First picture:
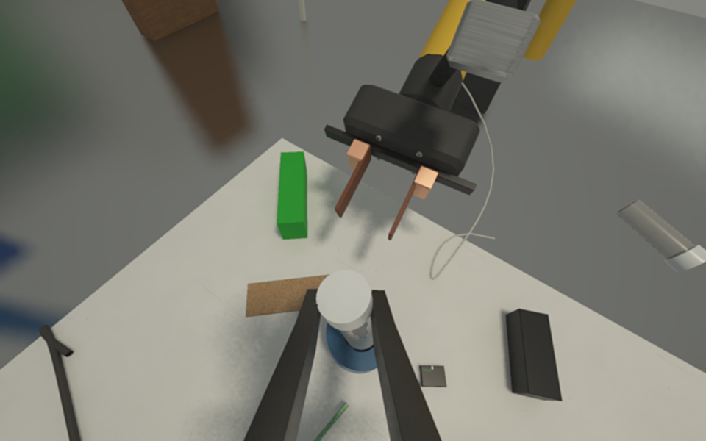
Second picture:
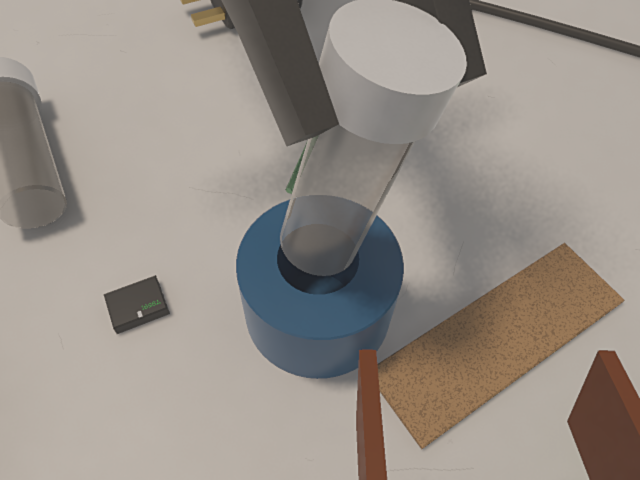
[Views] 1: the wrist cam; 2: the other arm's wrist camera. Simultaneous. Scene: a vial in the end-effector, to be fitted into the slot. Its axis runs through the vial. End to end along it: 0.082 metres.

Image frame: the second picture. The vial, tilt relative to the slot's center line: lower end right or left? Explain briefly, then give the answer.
Lower end at [317, 243]
50 mm back along its center line: [358, 142]
If it were straight, that would be at [321, 140]
The difference has a component of 37.2 px right
At about 3.79 px/mm, that's 37.2 / 3.79 = 9.8 mm
Its top leans asin(9.8 / 50) = 11° that way, so its lower end points left
So: left
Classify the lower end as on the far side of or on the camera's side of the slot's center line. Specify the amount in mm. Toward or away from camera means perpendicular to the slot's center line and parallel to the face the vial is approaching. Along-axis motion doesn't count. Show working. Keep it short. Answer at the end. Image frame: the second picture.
Lower end at [317, 243], slot at [318, 257]
Gap along the axis ≈ 8.5 mm
Pushed straight in, it lands at [317, 256]
Its miss has a component of 1.4 px away from the camera
Scale that way ≈ 2.45 px/mm
Offset = 1.4 / 2.45 = 0.6 mm
So: far side, 0.6 mm
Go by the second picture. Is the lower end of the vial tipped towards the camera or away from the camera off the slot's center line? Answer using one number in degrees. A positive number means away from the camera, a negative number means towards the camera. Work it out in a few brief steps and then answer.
If it were straight, the vial would be seen about 33° from end-on
It's seen about 35° from end-on
Its top leans 35 - 33 = 2° away from the camera, so its lower end points towards the camera
So: -2
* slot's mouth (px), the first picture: [361, 333]
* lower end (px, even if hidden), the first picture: [361, 332]
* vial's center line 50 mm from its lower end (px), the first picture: [352, 312]
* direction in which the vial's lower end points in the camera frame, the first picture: [0.15, 0.58, 0.80]
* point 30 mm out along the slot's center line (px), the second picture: [320, 207]
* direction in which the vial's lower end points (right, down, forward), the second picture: [-0.22, 0.54, 0.81]
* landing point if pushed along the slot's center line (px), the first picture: [361, 334]
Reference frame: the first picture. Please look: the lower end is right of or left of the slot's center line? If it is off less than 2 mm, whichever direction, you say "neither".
neither
